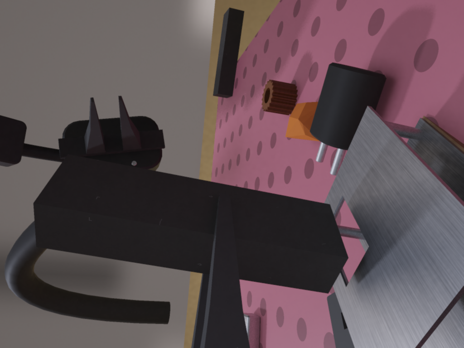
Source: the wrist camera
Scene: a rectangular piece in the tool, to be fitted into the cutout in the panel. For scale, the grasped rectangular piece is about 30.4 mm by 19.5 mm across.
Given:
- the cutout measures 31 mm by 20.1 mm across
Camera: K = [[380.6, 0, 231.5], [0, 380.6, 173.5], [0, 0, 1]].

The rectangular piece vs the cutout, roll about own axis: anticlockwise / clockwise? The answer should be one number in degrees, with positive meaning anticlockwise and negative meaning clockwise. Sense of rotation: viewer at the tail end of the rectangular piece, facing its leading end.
-3

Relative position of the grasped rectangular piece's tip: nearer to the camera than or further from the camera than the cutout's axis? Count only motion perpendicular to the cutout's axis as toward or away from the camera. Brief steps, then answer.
Leading end at (329, 246), cutout at (344, 238)
Gap along the axis ≈ 6.8 mm
Pushed straight in, it lands at (344, 249)
Its miss has a component of 2.0 px nearer to the camera
Scale that way ≈ 1.18 px/mm
Offset = 2.0 / 1.18 = 1.7 mm
Final answer: Nearer

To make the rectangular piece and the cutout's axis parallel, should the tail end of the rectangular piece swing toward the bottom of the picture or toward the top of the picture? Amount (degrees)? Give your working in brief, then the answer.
Leading end at (329, 246)
50 mm back along its center line: (205, 225)
If it were straight, that would be at (205, 227)
The difference has a component of 2.2 px toward the top of the picture
At about 2.67 px/mm, that's 2.2 / 2.67 = 0.8 mm
Its tail end leans asin(0.8 / 50) = 1° that way, so its leading end points toward the bottom of the picture
Final answer: Down, 1 deg

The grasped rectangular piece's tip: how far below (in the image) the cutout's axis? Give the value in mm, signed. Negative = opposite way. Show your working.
Leading end at (329, 246), cutout at (344, 238)
Gap along the axis ≈ 6.8 mm
Pushed straight in, it lands at (344, 249)
Its miss has a component of 10.2 px toward the bottom of the picture
Scale that way ≈ 2.5 px/mm
Offset = 10.2 / 2.5 = 4.1 mm
Final answer: 4.1
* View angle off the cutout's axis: 63 deg
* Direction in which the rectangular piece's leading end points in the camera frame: [0.97, 0.19, 0.13]
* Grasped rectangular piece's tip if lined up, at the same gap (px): (328, 236)
